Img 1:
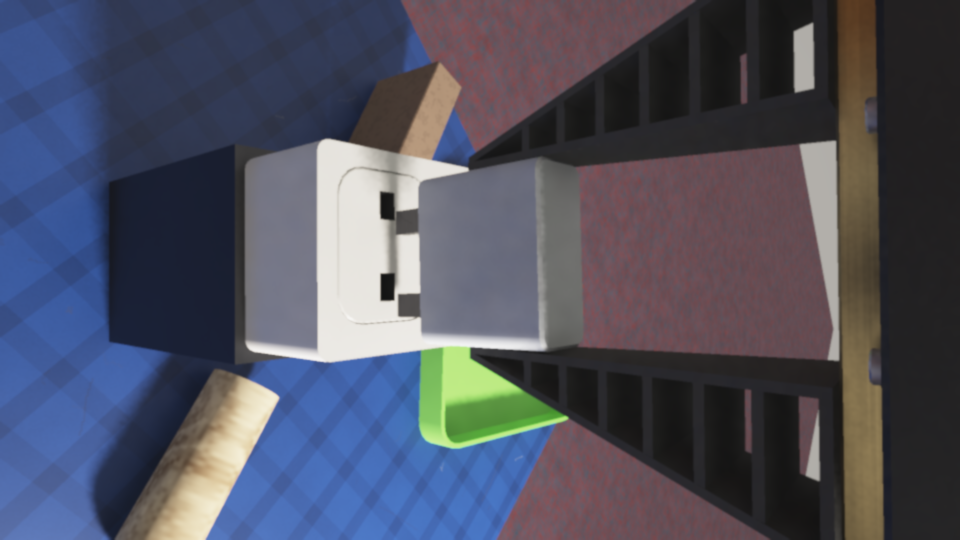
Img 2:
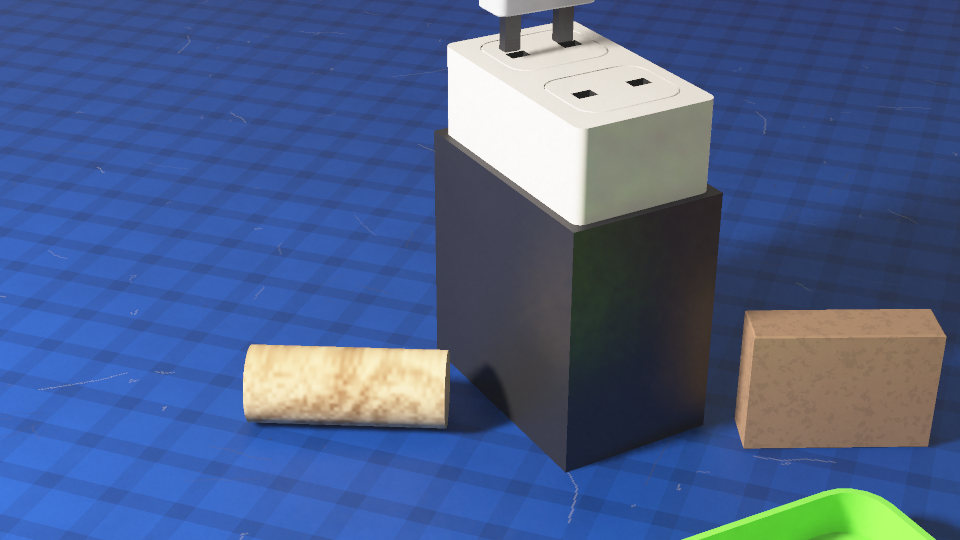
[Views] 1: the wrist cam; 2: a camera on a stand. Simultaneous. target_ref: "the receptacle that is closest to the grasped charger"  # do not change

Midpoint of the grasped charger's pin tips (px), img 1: (401, 264)
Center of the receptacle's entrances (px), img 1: (387, 246)
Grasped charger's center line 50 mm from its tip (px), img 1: (556, 254)
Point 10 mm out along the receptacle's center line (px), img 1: (413, 245)
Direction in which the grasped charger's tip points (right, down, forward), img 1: [-0.75, 0.04, 0.66]
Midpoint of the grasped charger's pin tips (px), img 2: (536, 45)
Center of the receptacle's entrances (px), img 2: (544, 49)
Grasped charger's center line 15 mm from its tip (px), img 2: (537, 4)
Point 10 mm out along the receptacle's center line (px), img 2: (544, 22)
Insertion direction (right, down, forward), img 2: [0.00, 0.88, 0.48]
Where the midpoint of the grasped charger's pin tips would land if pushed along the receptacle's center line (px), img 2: (536, 53)
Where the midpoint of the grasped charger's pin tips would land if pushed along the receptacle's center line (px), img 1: (393, 264)

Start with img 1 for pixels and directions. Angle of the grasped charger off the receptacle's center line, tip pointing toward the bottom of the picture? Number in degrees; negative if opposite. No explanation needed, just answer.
1

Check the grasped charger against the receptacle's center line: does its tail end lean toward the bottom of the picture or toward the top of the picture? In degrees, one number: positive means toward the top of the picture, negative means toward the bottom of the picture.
1

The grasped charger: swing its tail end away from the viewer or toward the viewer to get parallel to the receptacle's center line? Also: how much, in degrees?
Away, 1°

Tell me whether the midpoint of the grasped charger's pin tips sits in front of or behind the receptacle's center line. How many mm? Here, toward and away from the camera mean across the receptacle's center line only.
Behind, 2 mm

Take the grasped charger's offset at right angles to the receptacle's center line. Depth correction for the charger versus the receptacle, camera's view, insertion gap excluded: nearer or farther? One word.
nearer

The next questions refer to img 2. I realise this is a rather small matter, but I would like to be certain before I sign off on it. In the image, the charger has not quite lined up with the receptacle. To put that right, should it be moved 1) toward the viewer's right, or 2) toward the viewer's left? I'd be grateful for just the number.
1

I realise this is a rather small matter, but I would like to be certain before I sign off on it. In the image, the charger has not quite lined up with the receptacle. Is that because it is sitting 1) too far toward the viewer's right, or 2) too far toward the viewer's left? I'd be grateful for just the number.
2

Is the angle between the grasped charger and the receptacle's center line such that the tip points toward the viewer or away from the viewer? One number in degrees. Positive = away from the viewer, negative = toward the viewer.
-1
